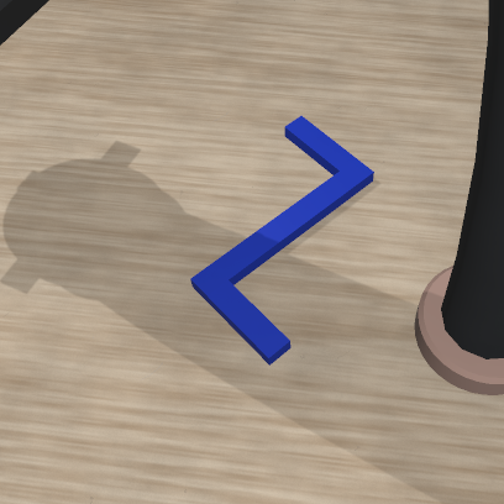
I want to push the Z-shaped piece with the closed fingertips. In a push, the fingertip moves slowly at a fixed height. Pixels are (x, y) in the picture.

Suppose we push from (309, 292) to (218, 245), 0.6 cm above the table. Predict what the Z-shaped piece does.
It slides, and turns clockwise by about 20° (seen from above).
